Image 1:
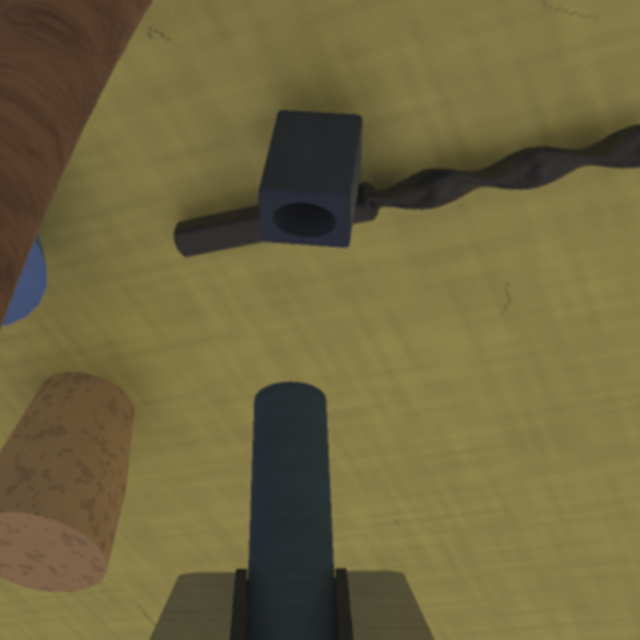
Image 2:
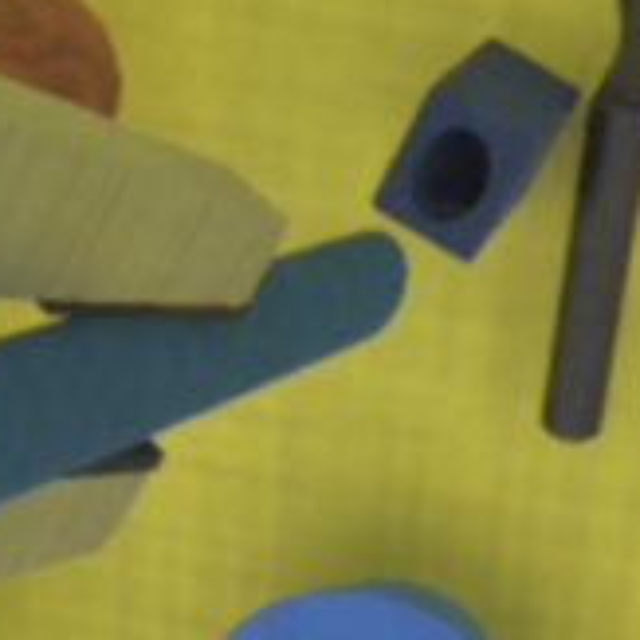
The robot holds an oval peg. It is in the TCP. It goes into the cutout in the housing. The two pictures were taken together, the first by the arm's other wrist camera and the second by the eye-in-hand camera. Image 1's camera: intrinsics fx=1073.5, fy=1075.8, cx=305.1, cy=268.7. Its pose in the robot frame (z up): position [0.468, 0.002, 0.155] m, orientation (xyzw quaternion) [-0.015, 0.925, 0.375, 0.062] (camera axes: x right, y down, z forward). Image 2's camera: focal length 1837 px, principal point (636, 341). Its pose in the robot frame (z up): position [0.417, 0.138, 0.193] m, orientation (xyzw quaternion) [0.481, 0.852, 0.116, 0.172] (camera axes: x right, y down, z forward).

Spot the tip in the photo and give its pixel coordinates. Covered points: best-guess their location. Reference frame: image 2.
(360, 287)
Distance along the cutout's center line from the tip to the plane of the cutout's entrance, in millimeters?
37 mm
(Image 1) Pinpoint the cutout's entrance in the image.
(304, 220)
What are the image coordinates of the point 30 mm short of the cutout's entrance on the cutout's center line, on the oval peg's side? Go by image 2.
(353, 274)
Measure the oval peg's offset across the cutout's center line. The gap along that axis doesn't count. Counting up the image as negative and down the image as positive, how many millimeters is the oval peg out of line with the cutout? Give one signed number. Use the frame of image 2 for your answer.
-1 mm
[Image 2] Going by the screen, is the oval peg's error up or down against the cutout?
The error is up on the screen.
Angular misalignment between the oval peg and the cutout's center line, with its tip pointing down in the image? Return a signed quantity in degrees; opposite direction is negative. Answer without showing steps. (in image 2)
11
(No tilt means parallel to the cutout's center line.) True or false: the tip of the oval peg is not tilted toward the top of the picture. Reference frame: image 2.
True
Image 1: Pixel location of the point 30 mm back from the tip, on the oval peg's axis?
(291, 570)
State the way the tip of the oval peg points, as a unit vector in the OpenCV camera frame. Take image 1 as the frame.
[-0.02, -0.58, 0.81]
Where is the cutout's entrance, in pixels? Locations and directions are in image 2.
(450, 175)
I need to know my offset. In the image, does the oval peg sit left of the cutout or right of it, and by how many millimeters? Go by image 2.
Right of it, 3 mm
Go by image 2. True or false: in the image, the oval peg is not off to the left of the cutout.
True
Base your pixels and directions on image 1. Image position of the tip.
(290, 400)
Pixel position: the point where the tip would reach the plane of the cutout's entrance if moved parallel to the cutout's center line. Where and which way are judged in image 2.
(477, 163)
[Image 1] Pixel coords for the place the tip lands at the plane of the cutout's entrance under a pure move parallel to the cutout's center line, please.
(320, 229)
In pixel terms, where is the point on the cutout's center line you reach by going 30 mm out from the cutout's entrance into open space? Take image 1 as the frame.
(278, 355)
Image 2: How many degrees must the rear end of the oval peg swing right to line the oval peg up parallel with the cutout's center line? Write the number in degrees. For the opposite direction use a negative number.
3
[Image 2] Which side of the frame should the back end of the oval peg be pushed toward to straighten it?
Right
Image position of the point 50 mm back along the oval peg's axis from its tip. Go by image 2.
(15, 415)
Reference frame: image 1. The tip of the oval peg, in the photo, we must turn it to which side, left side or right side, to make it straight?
right
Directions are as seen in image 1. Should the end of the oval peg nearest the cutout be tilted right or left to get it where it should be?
right
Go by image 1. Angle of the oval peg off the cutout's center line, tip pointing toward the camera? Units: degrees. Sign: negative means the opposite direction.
-10
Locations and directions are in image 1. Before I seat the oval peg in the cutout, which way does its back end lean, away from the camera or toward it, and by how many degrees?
Toward the camera, by 10 degrees.
